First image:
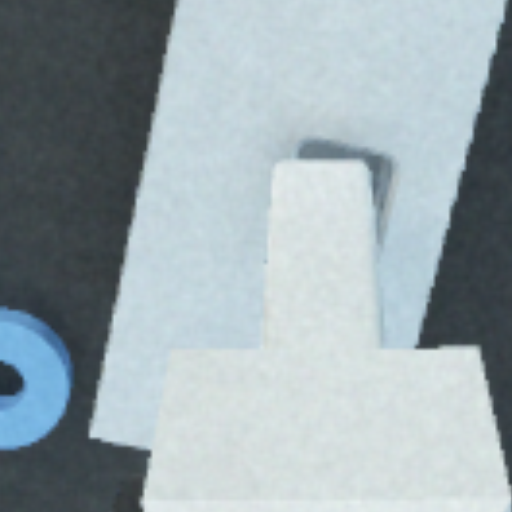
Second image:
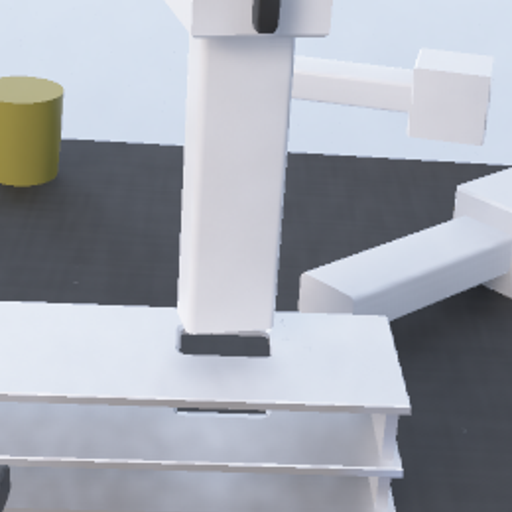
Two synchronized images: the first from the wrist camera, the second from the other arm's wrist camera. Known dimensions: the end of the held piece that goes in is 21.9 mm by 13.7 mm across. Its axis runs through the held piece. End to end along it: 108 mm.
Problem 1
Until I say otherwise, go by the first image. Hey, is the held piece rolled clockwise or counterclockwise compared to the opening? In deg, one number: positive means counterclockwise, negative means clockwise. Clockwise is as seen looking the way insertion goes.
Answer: 13
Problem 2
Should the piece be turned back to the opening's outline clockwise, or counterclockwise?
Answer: clockwise
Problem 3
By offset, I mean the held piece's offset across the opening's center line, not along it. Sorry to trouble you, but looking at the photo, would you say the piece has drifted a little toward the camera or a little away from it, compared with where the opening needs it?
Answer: toward
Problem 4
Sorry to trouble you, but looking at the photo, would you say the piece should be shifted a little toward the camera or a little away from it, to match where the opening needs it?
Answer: away
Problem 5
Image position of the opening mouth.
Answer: [332, 222]
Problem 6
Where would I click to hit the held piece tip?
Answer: [321, 233]
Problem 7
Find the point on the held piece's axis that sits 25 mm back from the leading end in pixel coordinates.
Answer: [322, 298]
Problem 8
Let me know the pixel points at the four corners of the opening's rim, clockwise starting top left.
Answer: [301, 140], [397, 161], [362, 301], [268, 281]
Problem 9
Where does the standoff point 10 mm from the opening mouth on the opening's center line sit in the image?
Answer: [332, 245]
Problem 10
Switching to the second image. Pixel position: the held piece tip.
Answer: [225, 318]
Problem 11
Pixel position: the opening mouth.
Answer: [225, 340]
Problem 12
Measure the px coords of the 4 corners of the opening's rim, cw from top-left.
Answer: [180, 324], [269, 328], [271, 355], [179, 352]
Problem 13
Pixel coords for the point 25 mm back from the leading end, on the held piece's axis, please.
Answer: [230, 225]
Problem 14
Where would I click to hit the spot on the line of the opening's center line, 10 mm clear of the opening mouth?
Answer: [227, 304]
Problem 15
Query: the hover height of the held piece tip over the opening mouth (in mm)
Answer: 6.9
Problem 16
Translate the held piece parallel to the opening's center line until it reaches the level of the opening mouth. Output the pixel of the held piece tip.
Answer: [223, 343]
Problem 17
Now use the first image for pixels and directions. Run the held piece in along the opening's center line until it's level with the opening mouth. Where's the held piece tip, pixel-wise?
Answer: [321, 217]
